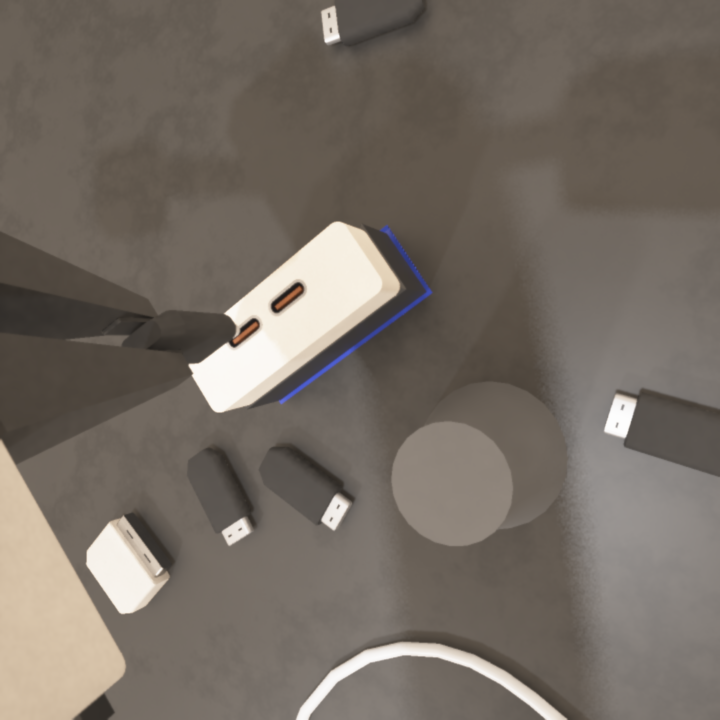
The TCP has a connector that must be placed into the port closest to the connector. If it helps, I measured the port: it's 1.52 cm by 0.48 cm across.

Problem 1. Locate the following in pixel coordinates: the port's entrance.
x=244, y=332
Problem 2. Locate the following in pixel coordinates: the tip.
x=221, y=339
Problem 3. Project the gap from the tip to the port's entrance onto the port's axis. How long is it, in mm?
21 mm
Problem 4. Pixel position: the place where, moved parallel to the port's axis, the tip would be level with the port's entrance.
x=254, y=336
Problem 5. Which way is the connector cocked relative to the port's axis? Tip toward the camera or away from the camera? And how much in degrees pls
6° away
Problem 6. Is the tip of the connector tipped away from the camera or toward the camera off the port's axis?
Away
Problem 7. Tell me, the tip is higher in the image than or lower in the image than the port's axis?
Lower
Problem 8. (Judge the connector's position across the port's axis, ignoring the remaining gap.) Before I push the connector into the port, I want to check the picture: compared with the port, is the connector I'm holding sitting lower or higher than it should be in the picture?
lower
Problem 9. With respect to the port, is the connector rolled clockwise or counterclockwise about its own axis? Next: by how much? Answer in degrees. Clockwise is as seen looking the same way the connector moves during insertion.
0°
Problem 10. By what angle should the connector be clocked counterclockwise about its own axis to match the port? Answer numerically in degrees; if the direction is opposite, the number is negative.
0
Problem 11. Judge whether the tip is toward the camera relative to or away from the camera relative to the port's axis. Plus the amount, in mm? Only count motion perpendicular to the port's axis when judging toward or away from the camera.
4 mm toward
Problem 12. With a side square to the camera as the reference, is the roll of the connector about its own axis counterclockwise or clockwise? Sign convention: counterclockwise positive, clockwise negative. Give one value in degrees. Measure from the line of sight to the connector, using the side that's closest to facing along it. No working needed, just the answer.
34
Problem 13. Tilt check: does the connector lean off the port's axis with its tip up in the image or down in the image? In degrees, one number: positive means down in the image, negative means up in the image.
2
